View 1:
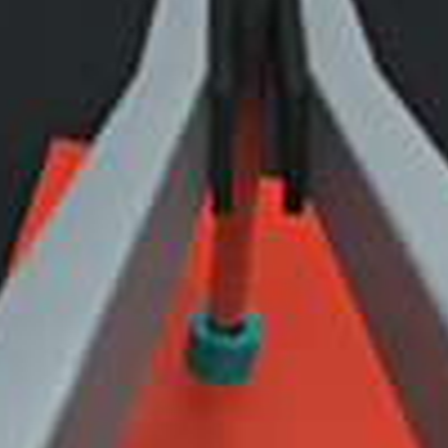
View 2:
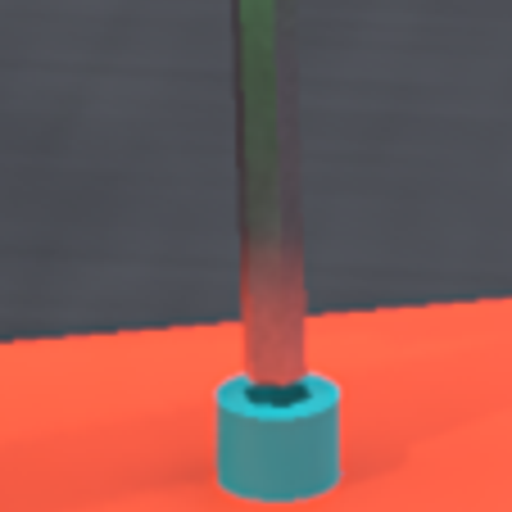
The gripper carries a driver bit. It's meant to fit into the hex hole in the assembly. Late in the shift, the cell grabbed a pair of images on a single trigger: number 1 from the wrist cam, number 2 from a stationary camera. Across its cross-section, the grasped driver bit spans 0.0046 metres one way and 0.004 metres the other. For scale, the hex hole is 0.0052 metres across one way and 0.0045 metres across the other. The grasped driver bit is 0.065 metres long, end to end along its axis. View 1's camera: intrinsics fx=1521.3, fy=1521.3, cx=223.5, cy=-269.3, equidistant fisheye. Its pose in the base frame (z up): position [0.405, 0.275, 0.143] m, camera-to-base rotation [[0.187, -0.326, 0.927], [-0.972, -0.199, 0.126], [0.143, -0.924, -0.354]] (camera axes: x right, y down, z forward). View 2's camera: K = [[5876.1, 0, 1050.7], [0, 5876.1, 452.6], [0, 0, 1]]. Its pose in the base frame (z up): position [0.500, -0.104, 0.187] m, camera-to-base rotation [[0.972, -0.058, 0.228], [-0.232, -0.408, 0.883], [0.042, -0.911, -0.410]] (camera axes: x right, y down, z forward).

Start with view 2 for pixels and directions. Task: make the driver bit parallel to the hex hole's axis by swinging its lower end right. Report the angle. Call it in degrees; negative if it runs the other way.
-1

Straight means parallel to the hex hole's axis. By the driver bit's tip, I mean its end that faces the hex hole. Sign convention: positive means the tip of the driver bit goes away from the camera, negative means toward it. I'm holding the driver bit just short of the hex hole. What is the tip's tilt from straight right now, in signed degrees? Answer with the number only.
-4

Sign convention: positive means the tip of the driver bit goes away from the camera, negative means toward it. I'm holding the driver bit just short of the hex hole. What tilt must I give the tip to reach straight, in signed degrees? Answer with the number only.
4

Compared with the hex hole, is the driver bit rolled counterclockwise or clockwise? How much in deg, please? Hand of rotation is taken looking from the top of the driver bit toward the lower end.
Can't tell exactly from this view: probably between 14° clockwise and 14° counterclockwise. A closer look or another angle would help.
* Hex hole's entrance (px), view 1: (225, 323)
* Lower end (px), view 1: (225, 316)
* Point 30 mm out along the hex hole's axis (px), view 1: (265, 128)
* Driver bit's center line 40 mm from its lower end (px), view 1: (252, 41)
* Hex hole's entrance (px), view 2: (277, 393)
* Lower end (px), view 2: (275, 377)
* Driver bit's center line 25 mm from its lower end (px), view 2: (264, 42)
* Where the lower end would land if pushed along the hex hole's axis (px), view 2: (275, 392)
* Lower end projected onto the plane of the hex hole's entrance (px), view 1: (223, 323)
